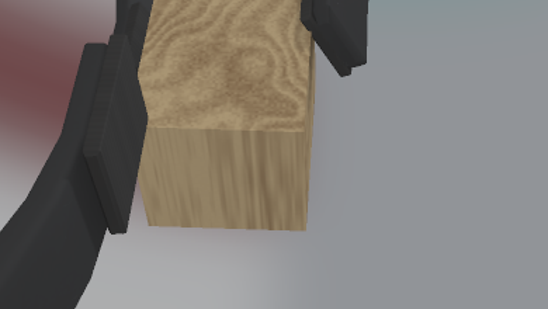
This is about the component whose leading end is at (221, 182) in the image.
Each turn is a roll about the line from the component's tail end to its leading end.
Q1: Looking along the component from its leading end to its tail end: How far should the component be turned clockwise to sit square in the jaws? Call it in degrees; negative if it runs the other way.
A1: -27
